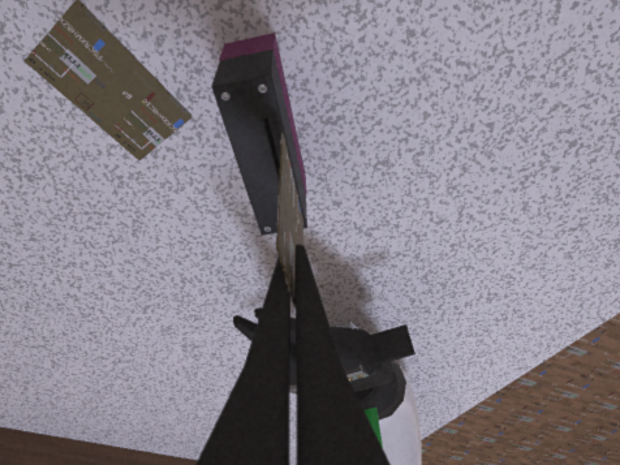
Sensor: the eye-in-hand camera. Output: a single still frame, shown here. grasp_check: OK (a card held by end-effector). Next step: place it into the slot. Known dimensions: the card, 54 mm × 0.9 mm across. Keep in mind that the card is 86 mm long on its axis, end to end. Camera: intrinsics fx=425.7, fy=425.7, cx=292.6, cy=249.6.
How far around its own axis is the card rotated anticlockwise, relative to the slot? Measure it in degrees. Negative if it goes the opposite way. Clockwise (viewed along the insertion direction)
-0.4

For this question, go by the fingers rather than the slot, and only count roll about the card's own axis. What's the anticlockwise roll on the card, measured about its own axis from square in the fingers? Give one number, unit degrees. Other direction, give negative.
11.1

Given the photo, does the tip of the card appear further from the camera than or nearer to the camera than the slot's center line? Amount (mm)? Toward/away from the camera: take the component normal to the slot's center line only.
further, 0.3 mm

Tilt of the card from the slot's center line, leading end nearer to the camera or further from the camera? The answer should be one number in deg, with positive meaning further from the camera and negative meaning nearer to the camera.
2.2

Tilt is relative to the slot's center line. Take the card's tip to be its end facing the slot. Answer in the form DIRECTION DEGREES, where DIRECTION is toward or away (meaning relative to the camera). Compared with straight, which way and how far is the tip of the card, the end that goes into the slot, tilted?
away 2.2
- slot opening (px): (277, 165)
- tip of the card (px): (293, 179)
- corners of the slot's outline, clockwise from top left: (263, 120), (267, 119), (289, 204), (286, 205)
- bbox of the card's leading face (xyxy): [281, 134, 302, 218]
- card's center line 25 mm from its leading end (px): (293, 207)
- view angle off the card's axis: 31.2°
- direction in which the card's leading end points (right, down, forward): [0.00, -0.65, 0.76]
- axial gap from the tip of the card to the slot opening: 13.0 mm
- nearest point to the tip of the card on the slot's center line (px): (277, 179)
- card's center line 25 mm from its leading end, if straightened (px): (293, 208)
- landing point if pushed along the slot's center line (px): (292, 166)
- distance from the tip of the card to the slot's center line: 8.4 mm
